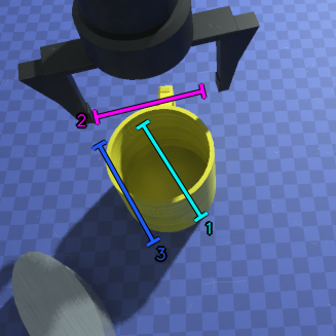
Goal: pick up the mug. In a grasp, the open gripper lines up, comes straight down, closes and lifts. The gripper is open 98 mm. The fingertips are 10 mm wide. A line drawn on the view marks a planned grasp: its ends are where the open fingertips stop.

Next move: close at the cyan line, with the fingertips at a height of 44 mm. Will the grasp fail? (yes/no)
no
